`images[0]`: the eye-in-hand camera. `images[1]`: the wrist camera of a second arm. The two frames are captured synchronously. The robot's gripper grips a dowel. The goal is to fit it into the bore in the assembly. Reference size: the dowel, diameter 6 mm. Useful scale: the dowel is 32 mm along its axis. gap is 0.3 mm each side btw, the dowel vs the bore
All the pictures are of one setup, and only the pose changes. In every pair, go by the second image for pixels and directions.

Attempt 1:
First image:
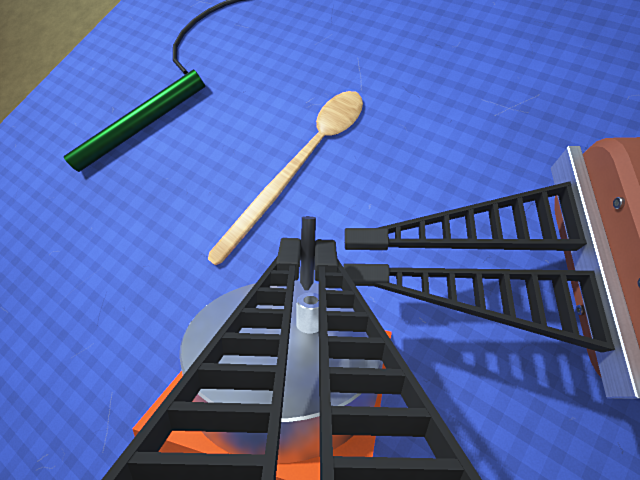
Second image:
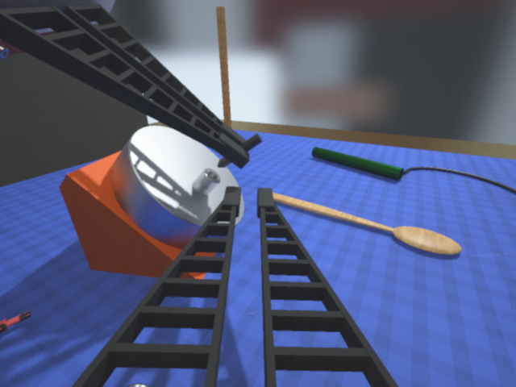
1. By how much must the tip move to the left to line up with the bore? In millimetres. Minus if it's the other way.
-1.6
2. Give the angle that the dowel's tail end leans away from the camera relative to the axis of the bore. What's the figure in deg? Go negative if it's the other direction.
3
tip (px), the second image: [218, 166]

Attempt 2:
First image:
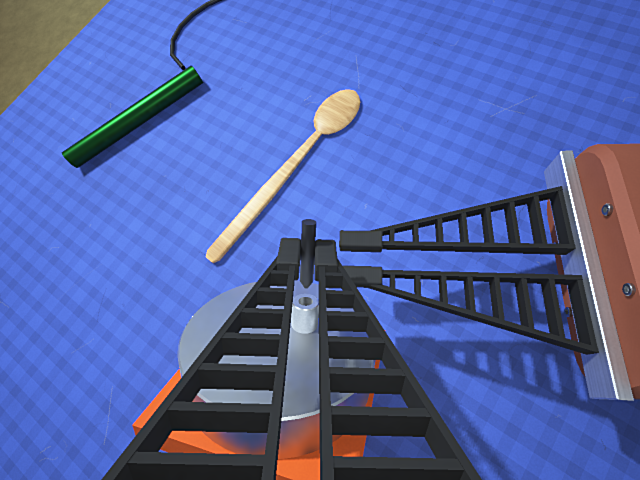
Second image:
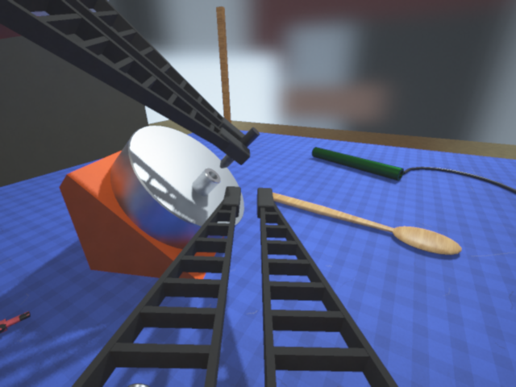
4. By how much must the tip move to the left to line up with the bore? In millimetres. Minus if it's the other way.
0.0
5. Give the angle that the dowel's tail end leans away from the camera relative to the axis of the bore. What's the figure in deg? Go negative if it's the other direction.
0
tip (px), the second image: [220, 167]

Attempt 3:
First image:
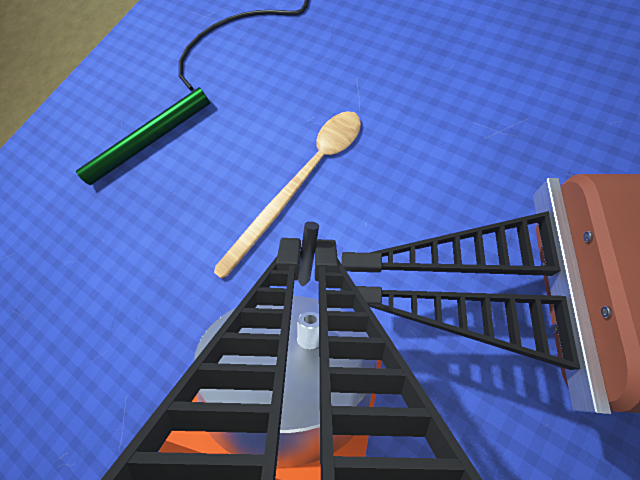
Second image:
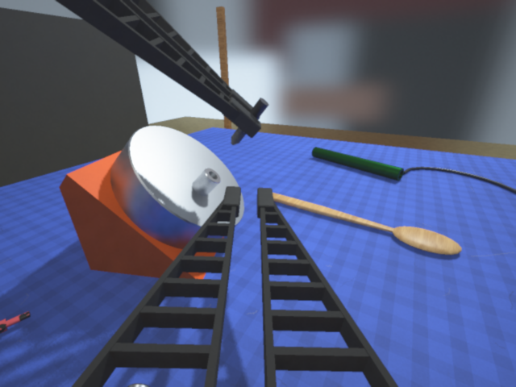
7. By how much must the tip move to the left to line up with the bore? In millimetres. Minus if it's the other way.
-4.8
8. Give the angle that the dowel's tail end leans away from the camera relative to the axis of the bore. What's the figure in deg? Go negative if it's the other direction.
-7
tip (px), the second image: [232, 143]

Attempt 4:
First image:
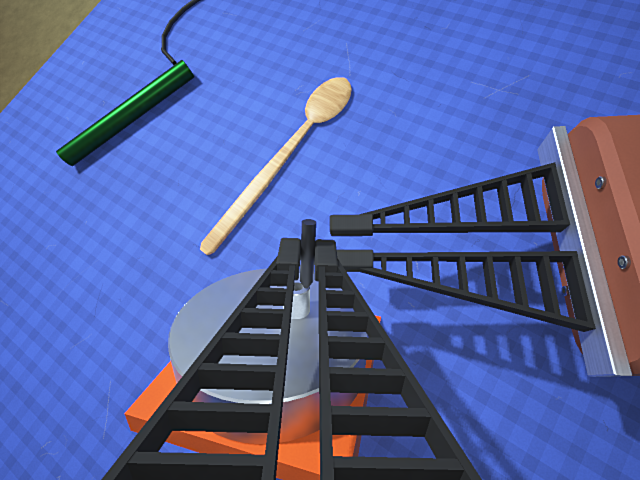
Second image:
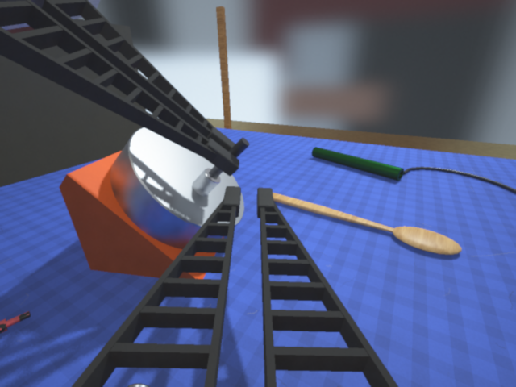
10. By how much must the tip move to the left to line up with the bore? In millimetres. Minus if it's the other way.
-0.5
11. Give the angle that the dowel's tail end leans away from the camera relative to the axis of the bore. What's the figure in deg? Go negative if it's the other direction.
-2
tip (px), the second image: [210, 176]

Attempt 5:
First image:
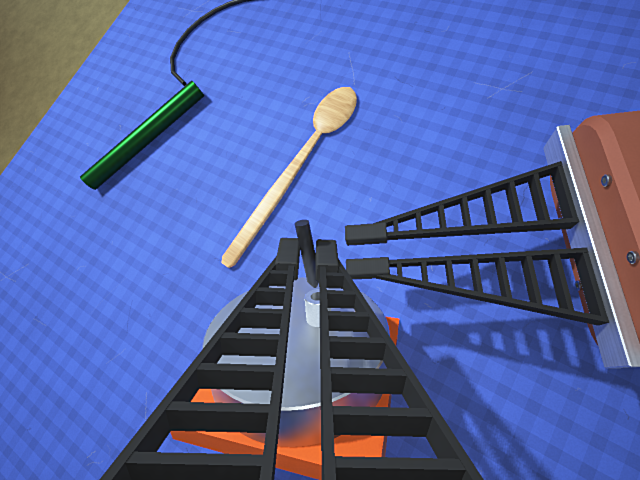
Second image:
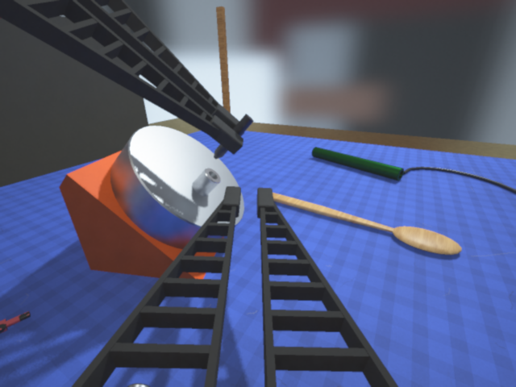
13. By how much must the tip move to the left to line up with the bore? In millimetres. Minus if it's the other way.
-6.4
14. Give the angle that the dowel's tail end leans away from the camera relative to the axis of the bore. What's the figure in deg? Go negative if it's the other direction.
6
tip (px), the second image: [215, 158]
